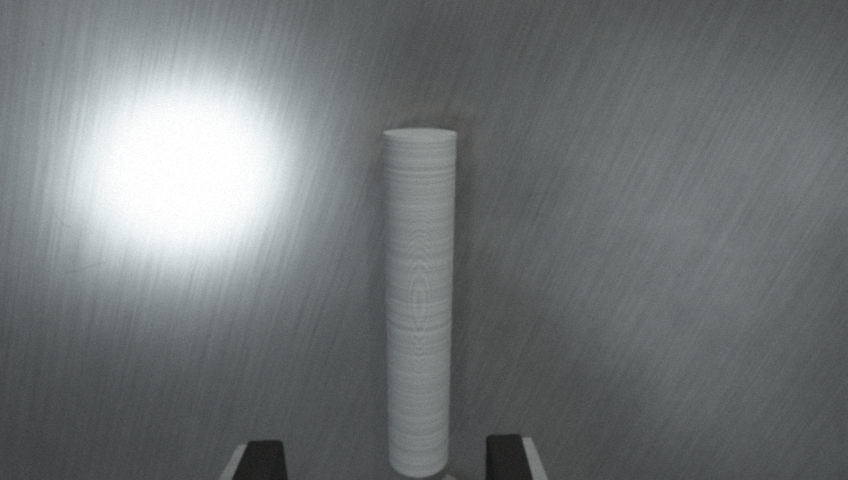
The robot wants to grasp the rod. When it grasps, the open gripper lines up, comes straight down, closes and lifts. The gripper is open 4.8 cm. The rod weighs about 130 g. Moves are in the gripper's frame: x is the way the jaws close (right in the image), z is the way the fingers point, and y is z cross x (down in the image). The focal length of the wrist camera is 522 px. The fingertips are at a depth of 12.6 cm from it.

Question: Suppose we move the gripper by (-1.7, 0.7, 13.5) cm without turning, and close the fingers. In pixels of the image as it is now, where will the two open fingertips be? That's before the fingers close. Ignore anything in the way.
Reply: (319, 278) and (417, 276)

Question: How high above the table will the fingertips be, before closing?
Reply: 1.6 cm

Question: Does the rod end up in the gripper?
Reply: No
